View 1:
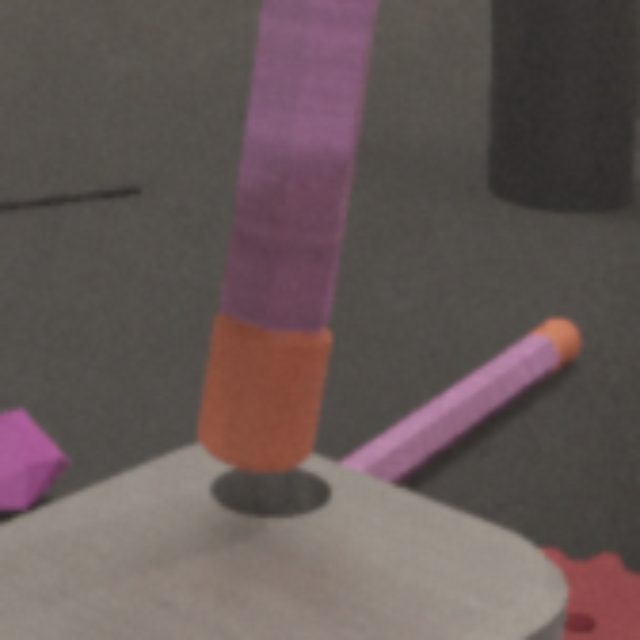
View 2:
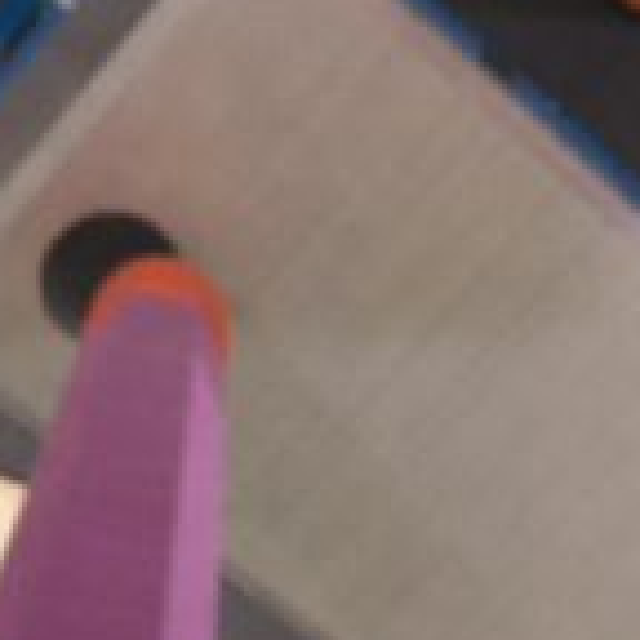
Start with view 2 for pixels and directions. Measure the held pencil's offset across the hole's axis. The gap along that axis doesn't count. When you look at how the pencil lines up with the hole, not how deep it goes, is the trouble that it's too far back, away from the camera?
Yes
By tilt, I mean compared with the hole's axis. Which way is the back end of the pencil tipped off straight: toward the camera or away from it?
The back end is tipped toward the camera.
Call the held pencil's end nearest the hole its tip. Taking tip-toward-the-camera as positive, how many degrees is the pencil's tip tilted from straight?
-8 degrees
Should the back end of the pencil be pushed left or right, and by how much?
Right, 4°
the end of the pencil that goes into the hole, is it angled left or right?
right
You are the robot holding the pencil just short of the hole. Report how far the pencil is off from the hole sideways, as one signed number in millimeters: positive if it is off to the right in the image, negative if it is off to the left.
+3 mm
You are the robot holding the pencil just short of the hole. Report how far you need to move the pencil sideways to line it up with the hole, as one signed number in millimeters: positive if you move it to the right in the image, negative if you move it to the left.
-3 mm
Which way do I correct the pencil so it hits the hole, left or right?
left
